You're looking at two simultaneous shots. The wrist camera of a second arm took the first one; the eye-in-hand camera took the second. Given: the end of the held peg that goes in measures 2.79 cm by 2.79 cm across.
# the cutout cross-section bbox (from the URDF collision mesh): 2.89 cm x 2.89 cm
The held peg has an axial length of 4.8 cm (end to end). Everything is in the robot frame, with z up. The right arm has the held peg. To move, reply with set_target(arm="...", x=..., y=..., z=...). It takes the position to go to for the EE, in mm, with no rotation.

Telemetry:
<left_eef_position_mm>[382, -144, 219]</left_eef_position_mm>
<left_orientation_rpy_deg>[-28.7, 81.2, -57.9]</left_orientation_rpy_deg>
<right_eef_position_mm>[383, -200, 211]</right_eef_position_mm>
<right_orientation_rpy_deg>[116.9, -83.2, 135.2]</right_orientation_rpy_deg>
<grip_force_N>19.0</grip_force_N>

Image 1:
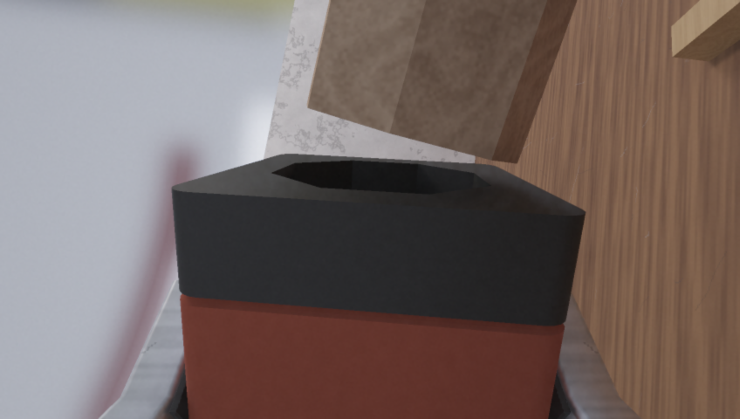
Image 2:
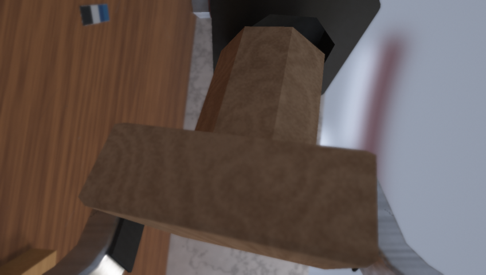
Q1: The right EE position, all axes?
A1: [383, -200, 211]
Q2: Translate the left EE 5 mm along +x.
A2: set_target(arm="left", x=387, y=-144, z=219)
